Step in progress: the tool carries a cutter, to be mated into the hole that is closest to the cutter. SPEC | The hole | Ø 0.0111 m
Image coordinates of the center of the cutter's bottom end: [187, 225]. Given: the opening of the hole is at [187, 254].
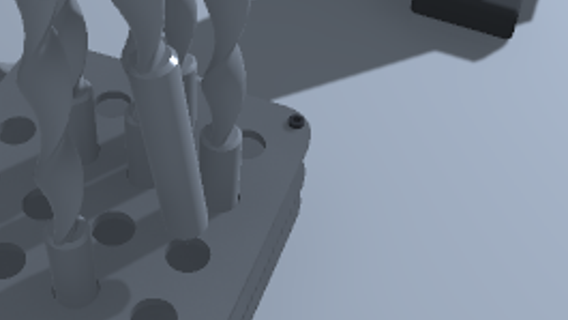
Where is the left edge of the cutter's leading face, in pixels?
[169, 226]
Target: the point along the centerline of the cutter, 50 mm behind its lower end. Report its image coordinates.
[152, 63]
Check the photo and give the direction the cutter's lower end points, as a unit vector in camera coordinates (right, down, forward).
[0.17, 0.72, 0.68]
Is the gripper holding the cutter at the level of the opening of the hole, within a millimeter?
no
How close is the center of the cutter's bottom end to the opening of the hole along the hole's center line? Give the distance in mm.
11.2 mm
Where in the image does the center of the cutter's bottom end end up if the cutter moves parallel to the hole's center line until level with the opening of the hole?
[186, 254]
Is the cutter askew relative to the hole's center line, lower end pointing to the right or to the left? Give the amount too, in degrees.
right, 7.9°
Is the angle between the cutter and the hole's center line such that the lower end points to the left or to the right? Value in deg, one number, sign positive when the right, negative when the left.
7.9
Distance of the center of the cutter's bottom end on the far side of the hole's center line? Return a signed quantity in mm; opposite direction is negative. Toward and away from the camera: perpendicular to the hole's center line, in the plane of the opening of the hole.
-0.1
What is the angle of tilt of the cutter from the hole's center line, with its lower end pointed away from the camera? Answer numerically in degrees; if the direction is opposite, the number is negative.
0.4
